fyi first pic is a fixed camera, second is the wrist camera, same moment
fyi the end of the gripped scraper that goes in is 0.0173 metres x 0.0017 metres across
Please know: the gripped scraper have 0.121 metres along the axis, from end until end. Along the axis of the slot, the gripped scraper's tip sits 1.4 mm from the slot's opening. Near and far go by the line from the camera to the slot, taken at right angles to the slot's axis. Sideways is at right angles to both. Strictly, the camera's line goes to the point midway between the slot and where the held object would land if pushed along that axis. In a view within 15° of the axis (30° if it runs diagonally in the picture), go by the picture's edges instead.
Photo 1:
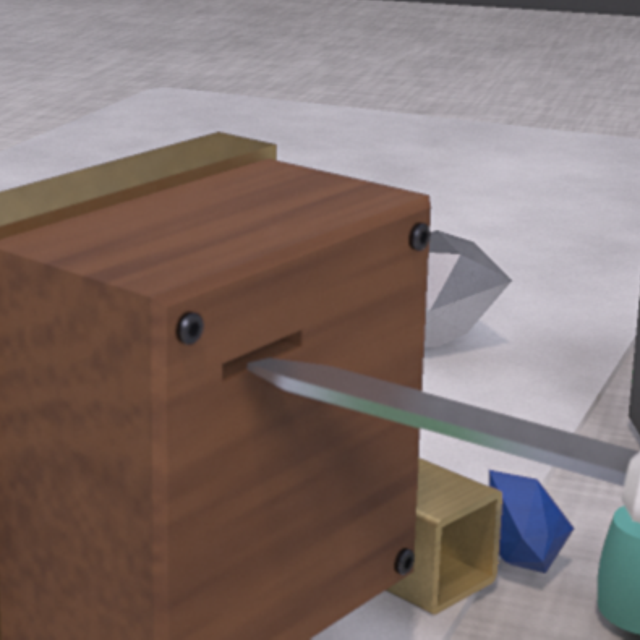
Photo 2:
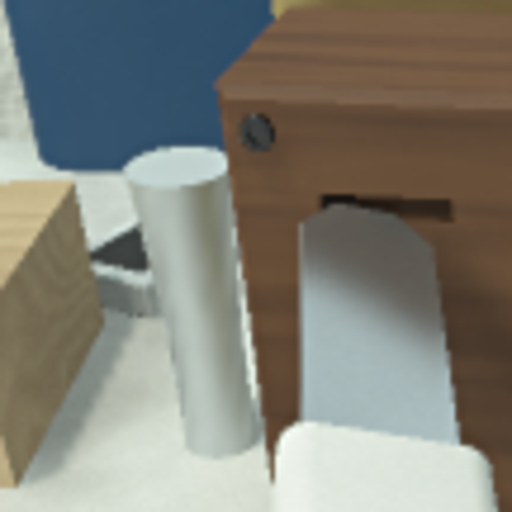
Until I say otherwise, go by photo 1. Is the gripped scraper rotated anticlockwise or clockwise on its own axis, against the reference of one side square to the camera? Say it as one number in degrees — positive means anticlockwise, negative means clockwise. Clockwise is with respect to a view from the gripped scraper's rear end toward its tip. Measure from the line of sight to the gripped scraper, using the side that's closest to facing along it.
+11
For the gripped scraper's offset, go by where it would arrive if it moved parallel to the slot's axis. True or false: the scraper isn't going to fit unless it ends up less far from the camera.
False
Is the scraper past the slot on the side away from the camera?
No
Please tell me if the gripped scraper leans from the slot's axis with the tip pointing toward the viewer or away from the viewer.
toward
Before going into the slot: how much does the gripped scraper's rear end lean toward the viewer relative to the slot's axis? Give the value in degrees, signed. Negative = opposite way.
-15
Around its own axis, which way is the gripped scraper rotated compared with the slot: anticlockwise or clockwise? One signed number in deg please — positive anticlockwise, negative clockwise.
-16
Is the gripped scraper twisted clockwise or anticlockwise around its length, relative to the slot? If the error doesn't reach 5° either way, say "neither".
clockwise
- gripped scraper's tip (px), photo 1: (258, 363)
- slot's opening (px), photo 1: (262, 355)
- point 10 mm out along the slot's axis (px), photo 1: (316, 373)
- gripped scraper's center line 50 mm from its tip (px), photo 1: (596, 458)
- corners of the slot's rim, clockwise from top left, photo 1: (221, 363), (302, 329), (301, 347), (221, 383)
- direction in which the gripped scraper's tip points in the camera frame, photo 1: [-0.89, -0.22, 0.40]
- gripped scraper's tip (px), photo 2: (365, 211)
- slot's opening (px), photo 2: (386, 208)
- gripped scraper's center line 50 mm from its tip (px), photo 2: (380, 430)
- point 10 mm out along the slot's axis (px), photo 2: (369, 238)
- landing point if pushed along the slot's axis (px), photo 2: (367, 207)
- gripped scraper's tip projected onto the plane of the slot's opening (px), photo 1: (251, 361)
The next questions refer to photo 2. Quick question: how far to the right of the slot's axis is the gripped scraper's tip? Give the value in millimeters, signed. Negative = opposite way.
-2.2
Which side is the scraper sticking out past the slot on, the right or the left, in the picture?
left
